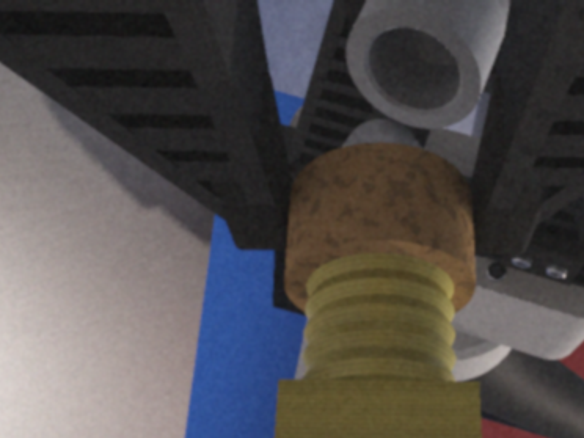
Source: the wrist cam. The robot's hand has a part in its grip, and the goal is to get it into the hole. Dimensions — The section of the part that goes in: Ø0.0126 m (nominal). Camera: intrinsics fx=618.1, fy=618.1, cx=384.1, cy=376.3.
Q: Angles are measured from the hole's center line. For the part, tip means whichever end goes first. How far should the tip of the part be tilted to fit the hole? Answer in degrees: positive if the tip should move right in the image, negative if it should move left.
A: +18°
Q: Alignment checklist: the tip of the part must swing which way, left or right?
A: right
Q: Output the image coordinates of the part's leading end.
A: (382, 142)
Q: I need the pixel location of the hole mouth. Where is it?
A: (412, 74)
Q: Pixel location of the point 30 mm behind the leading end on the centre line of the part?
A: (379, 365)
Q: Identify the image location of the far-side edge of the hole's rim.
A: (398, 105)
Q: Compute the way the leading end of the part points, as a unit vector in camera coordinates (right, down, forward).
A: [0.01, -0.94, 0.34]
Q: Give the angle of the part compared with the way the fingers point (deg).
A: 90 degrees
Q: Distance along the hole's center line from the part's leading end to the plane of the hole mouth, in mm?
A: 12 mm
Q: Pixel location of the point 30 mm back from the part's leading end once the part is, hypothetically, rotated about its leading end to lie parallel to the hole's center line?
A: (290, 349)
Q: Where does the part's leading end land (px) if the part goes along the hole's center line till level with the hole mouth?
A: (412, 73)
